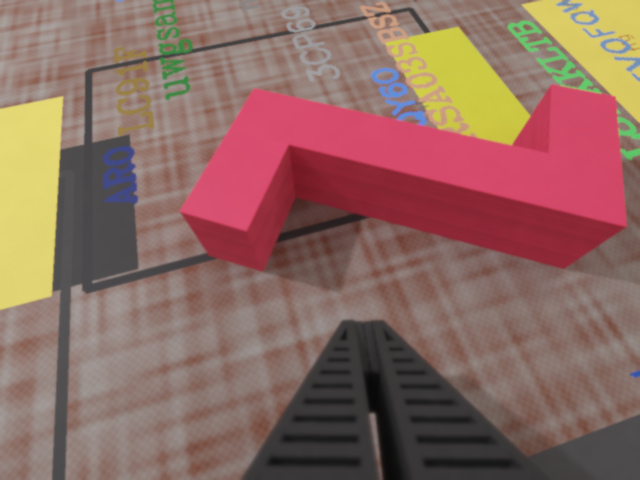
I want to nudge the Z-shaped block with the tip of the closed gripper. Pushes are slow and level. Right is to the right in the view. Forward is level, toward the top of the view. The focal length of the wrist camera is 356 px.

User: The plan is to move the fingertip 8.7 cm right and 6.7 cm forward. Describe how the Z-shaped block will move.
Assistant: It slides, and turns counterclockwise by about 20° (seen from above).

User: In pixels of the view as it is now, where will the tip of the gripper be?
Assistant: (593, 148)

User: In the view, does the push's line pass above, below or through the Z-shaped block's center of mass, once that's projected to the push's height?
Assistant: Below it

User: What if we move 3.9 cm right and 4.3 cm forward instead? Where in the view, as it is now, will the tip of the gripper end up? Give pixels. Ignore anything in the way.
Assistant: (473, 206)

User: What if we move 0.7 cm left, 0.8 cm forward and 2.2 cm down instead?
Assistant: (334, 330)
